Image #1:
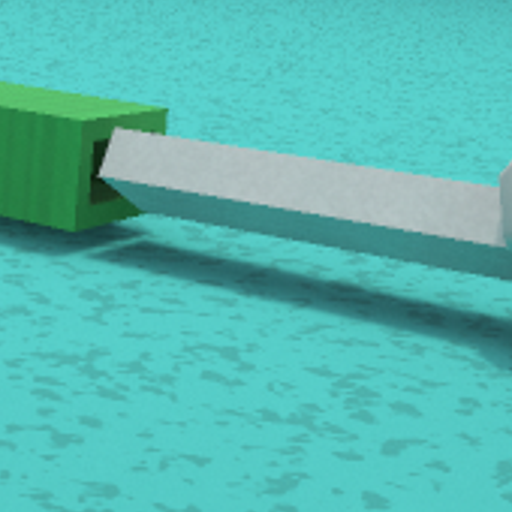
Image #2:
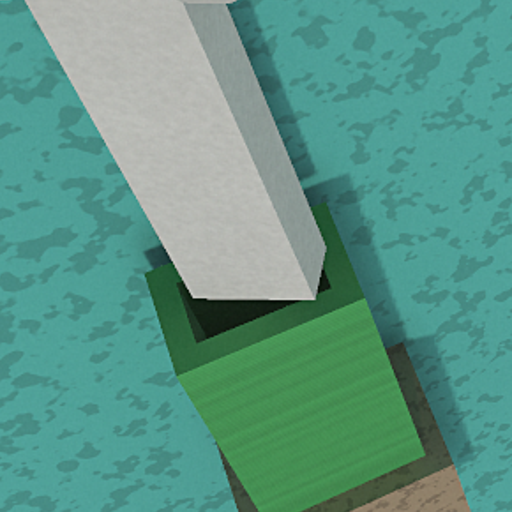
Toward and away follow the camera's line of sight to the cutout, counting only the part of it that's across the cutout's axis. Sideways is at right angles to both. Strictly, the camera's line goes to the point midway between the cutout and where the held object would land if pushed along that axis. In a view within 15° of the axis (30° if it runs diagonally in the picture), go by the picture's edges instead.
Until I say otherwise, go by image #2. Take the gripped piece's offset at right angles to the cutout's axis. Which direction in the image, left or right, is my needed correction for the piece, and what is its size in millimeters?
Left, 1 mm

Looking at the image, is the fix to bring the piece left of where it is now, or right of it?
The fix is to bring it left.

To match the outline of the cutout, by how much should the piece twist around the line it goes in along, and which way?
Anticlockwise, 28°.

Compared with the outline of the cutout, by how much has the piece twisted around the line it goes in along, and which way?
Clockwise, 28°.
